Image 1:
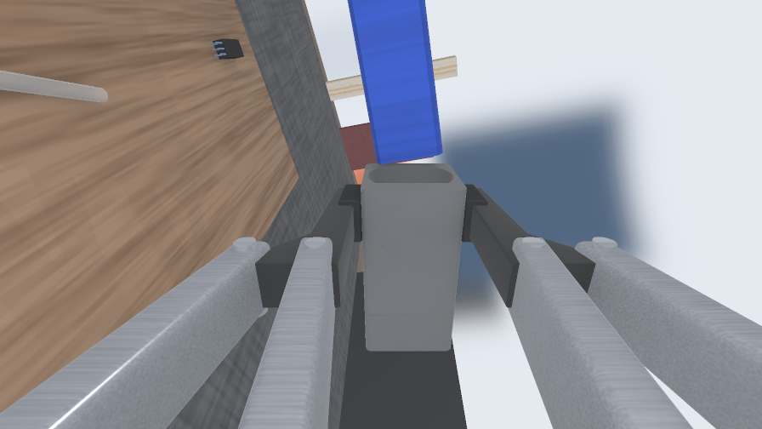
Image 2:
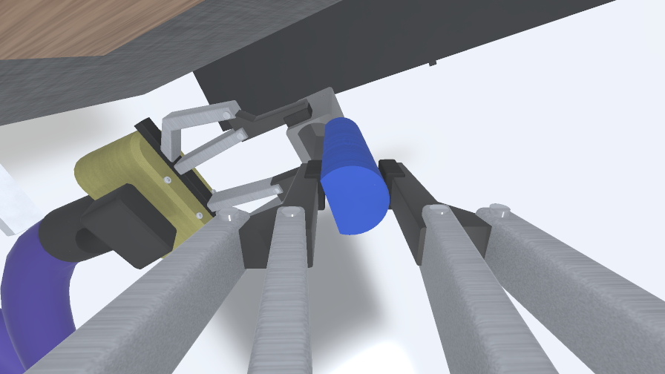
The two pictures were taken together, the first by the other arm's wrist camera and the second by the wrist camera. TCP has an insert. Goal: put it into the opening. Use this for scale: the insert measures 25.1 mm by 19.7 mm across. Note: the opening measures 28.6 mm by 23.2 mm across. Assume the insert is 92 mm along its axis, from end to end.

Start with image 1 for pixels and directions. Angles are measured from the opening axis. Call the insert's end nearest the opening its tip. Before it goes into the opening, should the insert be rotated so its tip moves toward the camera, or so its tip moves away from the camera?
It should be rotated so its tip moves away from the camera.

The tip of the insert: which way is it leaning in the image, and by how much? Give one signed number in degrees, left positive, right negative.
-10°

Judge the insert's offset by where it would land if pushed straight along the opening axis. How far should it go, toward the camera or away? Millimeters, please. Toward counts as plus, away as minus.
+16 mm

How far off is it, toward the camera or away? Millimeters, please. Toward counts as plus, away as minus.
-16 mm

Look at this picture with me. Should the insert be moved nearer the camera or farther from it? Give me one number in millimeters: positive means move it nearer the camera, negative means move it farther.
+16 mm
